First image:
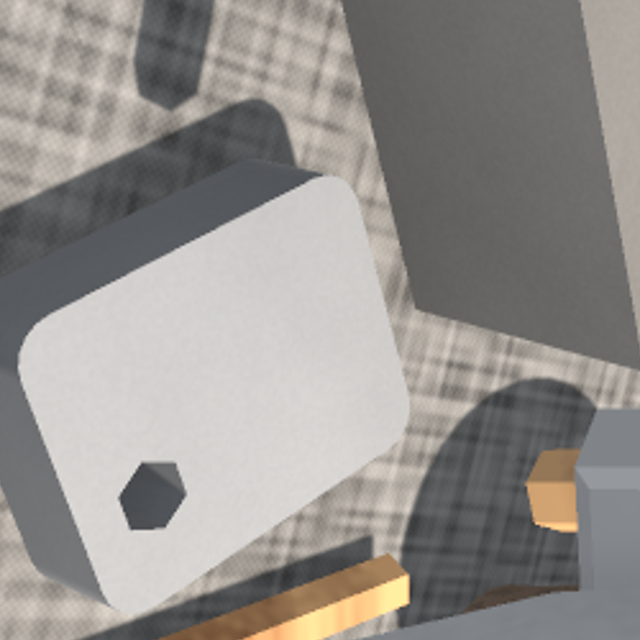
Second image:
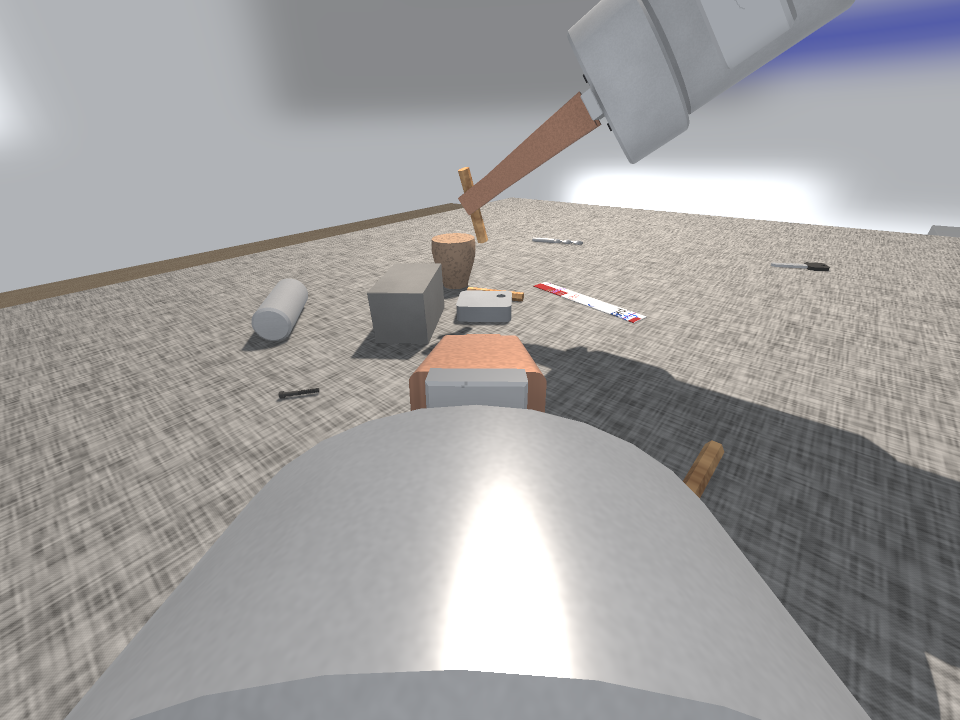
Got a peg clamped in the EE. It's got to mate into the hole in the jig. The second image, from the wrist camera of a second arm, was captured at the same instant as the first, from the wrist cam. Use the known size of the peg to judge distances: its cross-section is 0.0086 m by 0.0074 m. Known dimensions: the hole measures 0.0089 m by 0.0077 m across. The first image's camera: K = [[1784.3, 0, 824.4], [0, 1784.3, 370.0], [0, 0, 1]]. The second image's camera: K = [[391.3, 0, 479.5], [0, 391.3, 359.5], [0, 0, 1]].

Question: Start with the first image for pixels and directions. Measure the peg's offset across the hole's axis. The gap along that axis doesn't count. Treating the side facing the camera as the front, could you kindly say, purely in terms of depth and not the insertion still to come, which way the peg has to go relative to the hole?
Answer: Toward the front

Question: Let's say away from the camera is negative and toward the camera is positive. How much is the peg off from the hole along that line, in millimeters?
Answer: -5.2 mm

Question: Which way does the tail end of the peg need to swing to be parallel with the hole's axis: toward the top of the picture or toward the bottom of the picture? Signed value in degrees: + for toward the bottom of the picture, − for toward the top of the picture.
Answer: 16

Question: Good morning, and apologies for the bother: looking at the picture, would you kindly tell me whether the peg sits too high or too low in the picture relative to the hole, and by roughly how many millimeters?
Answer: Too high, by 14.7 mm

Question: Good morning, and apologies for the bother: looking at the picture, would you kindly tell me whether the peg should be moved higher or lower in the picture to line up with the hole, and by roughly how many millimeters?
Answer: Lower, by 14.7 mm

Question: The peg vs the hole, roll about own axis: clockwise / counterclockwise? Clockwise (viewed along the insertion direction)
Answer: Clockwise

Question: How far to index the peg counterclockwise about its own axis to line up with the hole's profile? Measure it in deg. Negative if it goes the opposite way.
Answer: 12

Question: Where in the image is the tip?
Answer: (551, 490)

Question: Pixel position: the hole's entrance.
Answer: (153, 496)

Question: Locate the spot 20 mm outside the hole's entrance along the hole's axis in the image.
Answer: (269, 542)

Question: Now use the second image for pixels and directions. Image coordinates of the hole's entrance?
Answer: (501, 295)

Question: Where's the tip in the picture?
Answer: (483, 241)

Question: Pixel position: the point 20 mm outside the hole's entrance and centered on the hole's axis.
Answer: (501, 273)

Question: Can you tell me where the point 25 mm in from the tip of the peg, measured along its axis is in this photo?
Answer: (474, 210)

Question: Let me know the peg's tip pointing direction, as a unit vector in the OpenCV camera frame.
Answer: [0.26, 0.76, 0.60]

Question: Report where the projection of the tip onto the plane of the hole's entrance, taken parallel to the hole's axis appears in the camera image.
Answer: (484, 298)

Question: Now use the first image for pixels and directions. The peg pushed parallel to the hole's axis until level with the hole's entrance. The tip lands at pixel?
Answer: (238, 387)
